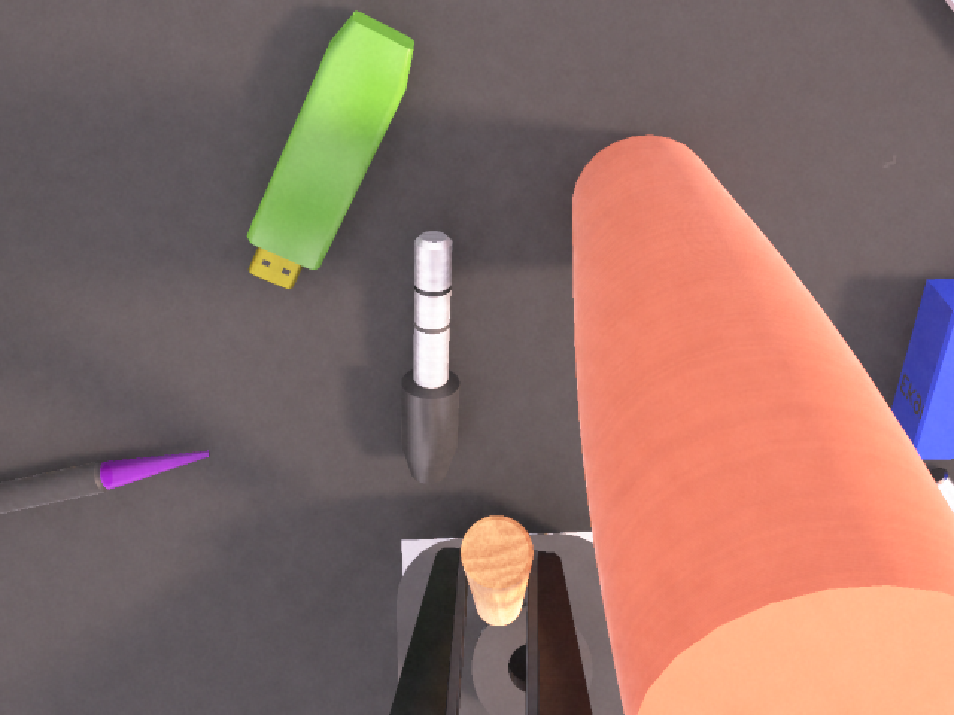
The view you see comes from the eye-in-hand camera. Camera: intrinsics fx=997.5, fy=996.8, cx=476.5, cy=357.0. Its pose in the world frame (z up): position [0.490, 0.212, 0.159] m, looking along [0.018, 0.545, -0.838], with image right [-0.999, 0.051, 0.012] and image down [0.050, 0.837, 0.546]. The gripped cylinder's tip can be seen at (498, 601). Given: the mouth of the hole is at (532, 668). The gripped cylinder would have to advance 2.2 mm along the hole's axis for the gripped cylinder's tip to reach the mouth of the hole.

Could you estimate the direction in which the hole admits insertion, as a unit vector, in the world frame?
[0.00, 0.70, -0.71]
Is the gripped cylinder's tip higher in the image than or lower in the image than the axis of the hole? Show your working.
Leading end at (498, 601), hole at (532, 668)
Gap along the axis ≈ 2.2 mm
Pushed straight in, it lands at (498, 601)
Its miss has a component of 66.8 px toward the top of the picture
Scale that way ≈ 5.75 px/mm
Offset = 66.8 / 5.75 = 11.6 mm
So: higher
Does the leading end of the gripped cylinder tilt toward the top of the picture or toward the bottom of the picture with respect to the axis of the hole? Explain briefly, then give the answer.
Leading end at (498, 601)
50 mm back along its center line: (497, 569)
If it were straight, that would be at (496, 619)
The difference has a component of 49.2 px toward the top of the picture
At about 7.86 px/mm, that's 49.2 / 7.86 = 6.3 mm
Its back end leans asin(6.3 / 50) = 7° that way, so its leading end points toward the bottom of the picture
So: down
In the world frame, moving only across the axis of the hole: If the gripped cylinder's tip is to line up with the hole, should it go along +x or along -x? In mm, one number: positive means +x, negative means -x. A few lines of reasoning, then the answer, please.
Move right ≈ 5.9 mm, along [-1.00, 0.03, 0.03]
Move toward the bottom of the picture ≈ 11.6 mm, along [0.05, 0.71, 0.70]
x: 5.9 × -1.0 + 11.6 × 0.05 = -5.3 mm
So: -5.3
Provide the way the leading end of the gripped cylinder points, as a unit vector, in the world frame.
[0.01, 0.78, -0.62]
